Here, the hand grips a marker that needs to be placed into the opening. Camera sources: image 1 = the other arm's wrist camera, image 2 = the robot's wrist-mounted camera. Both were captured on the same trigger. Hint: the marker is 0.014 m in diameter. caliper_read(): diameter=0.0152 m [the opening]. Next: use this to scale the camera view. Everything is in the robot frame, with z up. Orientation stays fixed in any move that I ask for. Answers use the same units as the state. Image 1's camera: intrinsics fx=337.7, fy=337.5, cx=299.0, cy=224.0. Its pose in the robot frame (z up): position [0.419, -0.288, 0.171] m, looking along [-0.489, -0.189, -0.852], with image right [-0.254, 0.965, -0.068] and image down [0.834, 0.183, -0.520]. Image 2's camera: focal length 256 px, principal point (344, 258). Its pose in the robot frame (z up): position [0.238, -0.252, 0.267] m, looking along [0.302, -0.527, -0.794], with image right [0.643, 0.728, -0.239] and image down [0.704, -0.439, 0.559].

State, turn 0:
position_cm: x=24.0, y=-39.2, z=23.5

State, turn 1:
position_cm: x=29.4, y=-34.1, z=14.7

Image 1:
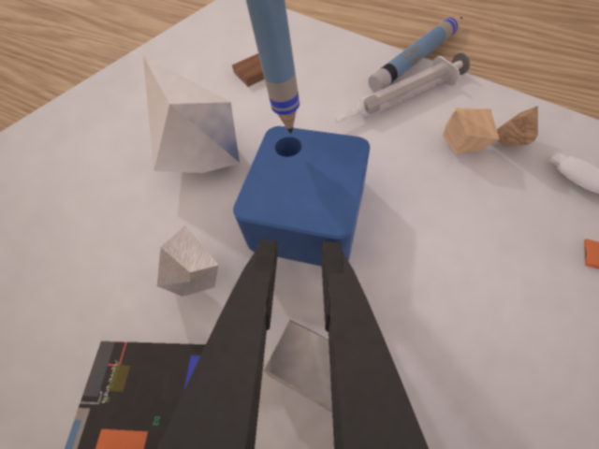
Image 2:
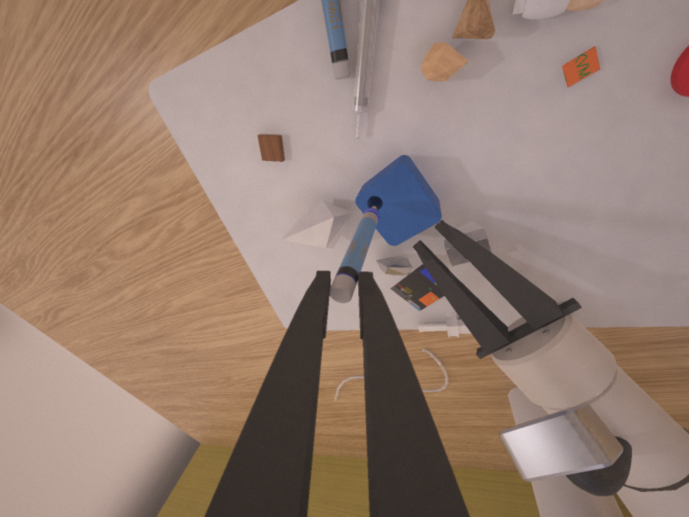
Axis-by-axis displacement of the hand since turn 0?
x=5.4, y=5.1, z=-8.8
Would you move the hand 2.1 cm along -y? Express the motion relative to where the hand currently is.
x=0.0, y=-2.1, z=0.0
